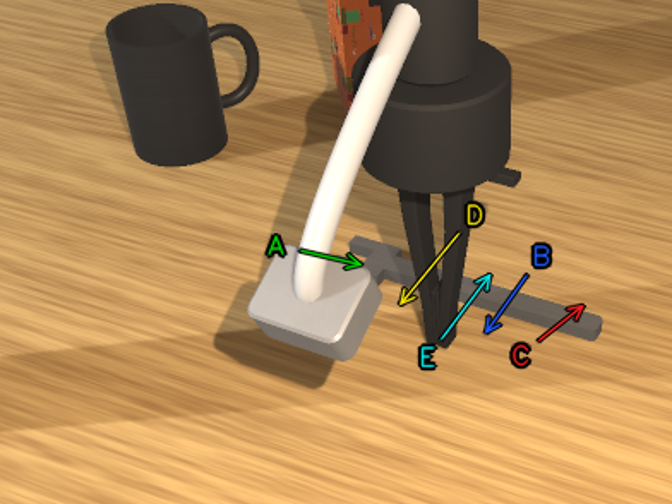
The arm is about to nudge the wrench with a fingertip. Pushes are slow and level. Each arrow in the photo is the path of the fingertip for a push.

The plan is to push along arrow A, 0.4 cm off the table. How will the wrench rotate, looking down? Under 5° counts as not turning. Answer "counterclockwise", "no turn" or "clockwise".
no turn

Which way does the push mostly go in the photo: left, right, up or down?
right

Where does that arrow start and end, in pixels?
From (300, 250) to (360, 264)
